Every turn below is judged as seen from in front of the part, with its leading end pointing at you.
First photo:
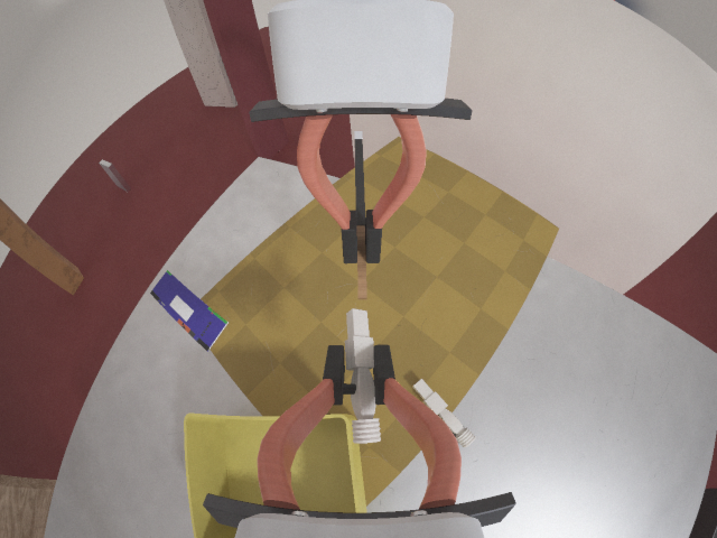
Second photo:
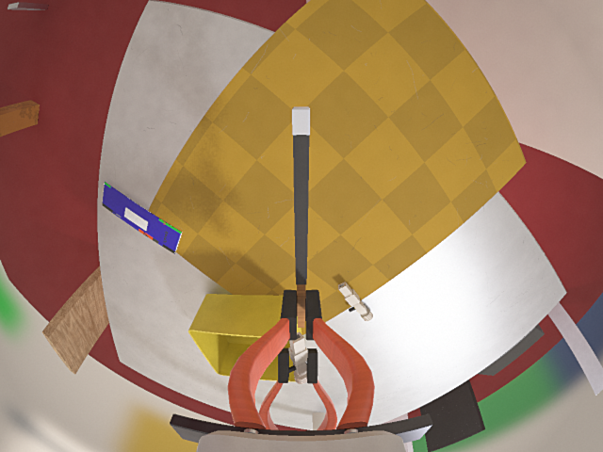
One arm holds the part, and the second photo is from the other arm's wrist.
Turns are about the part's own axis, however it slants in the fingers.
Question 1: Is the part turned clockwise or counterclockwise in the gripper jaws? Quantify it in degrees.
Counterclockwise, 30 degrees

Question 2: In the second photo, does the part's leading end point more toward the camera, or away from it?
Toward
